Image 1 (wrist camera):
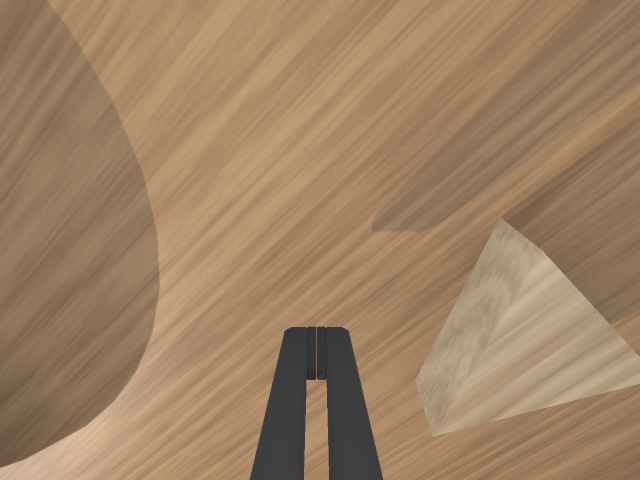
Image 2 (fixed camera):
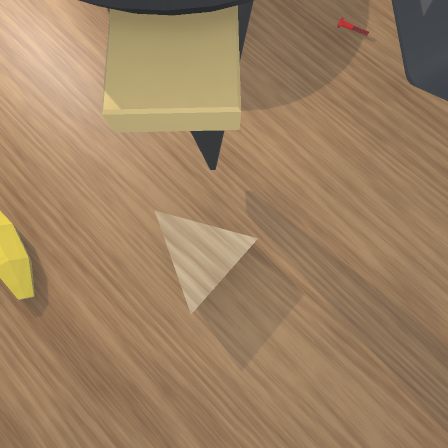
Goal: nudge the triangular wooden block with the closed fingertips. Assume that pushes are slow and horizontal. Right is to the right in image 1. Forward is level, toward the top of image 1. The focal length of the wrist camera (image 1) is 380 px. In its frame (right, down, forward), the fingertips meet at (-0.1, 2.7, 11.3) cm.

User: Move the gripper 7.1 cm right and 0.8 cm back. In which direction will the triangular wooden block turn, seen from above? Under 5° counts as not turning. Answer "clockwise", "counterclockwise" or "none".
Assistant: none
